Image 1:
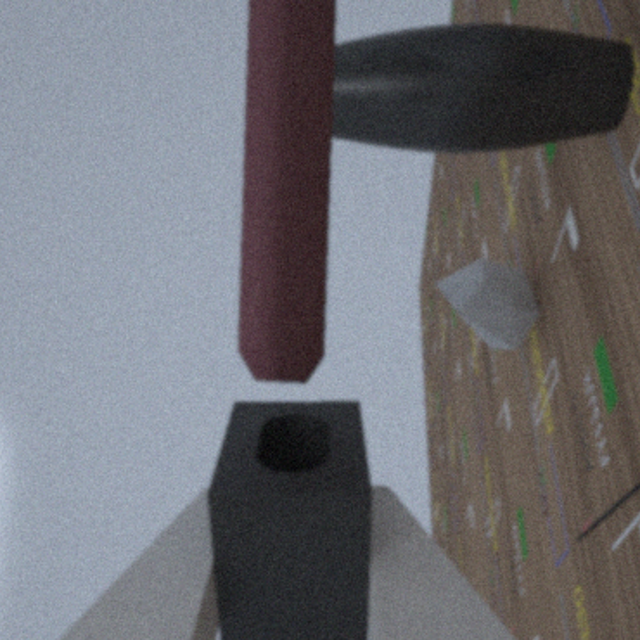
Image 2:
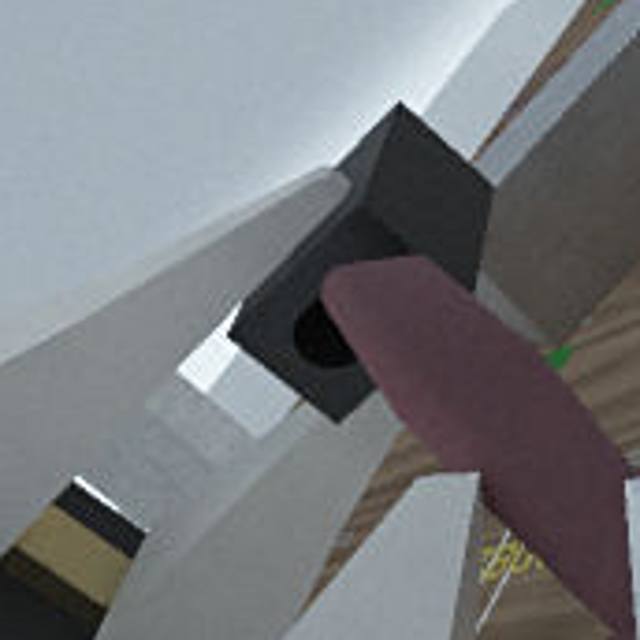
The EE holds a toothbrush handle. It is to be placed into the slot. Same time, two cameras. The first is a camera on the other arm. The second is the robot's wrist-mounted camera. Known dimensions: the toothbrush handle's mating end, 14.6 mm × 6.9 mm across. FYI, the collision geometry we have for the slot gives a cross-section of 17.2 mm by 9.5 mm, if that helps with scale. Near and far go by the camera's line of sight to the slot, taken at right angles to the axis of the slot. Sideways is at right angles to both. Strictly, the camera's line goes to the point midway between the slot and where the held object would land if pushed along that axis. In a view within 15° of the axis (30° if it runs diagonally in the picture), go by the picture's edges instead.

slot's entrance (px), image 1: [293, 441]
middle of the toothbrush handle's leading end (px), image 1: [281, 382]
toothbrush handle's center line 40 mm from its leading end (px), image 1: [290, 99]
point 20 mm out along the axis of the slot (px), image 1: [290, 293]
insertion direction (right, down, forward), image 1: [0.01, 0.91, 0.42]
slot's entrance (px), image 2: [348, 319]
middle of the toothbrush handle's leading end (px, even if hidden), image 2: [377, 281]
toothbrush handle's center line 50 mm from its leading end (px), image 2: [466, 380]
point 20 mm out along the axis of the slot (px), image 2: [320, 399]
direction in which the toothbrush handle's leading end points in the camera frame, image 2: [-0.30, -0.22, 0.93]
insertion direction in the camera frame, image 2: [0.01, -0.49, 0.87]
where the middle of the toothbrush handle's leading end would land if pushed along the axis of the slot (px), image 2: [382, 264]
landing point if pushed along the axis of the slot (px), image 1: [282, 413]

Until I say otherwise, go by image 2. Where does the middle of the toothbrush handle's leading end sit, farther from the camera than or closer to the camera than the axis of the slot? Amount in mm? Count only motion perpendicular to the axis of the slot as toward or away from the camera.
closer, 9.0 mm

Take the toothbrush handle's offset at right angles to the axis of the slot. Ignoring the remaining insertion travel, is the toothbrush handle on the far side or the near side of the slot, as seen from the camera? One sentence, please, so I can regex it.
It is on the near side.

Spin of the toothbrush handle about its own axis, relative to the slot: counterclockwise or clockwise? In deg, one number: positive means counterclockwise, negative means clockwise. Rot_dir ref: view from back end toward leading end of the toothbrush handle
-42

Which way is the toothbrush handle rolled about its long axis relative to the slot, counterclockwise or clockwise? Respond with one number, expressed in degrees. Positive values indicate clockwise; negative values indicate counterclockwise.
42

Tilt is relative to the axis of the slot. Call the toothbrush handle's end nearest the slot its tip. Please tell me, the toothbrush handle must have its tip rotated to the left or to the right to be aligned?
To the right.

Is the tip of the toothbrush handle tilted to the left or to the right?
The tip is tilted to the left.

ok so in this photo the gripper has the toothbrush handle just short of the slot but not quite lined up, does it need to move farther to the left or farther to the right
farther to the left

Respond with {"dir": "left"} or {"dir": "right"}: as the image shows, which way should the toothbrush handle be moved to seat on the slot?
{"dir": "left"}

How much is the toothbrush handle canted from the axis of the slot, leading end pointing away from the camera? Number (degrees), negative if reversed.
21

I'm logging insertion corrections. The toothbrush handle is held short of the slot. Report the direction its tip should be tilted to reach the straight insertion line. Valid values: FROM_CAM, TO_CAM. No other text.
TO_CAM
